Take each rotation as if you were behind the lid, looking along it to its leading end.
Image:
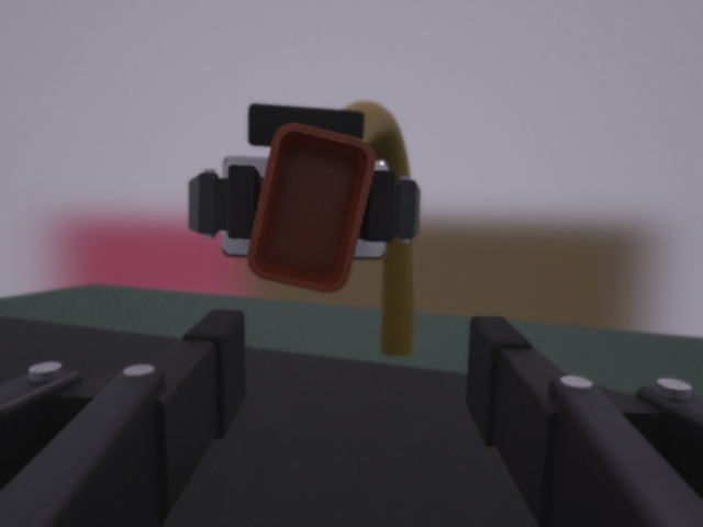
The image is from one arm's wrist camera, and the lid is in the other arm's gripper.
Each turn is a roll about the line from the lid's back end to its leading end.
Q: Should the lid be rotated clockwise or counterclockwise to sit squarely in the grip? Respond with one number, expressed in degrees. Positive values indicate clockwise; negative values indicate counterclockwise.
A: 11.6
